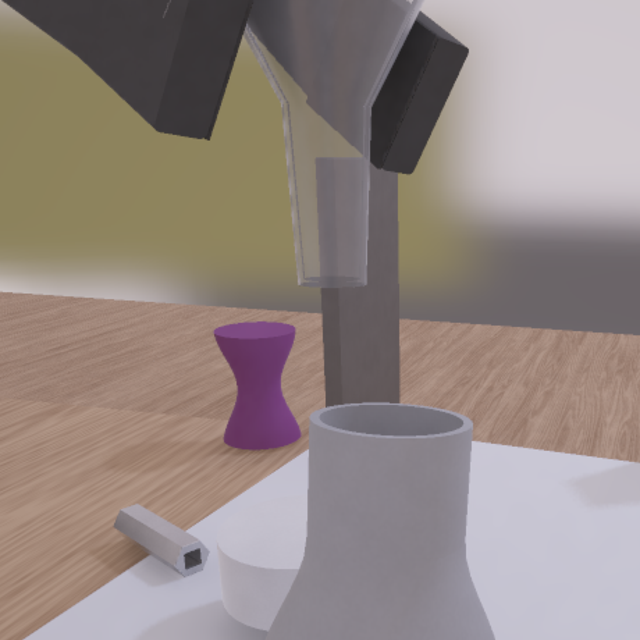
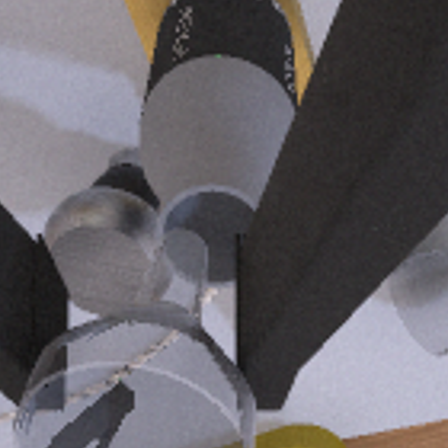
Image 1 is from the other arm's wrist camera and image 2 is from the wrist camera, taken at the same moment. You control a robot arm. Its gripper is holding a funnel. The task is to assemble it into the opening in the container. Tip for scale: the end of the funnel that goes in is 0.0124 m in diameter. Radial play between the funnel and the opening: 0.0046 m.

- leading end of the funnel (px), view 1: (332, 284)
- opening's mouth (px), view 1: (392, 418)
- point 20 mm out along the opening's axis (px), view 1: (398, 284)
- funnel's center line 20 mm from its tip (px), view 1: (327, 141)
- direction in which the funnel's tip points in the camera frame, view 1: [-0.02, 0.97, 0.26]
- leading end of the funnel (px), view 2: (182, 252)
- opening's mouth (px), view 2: (213, 239)
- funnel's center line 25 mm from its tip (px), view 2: (163, 331)
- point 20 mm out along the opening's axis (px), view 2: (210, 293)
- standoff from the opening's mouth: 19.4 mm
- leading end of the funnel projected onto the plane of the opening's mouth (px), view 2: (188, 200)
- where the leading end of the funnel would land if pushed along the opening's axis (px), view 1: (329, 412)
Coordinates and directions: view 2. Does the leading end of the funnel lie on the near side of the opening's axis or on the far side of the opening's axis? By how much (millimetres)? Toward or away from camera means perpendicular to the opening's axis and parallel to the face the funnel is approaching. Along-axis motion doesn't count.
near side, 8.0 mm
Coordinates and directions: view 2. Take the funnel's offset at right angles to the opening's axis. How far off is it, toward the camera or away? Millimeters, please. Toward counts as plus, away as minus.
+8.0 mm
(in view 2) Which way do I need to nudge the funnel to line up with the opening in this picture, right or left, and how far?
Right, 5.9 mm
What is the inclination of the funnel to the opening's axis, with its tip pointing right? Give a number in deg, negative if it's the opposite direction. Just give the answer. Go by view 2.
4
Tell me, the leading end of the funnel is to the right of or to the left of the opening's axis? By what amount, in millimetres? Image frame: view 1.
left, 9.5 mm
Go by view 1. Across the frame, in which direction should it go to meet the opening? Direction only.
right
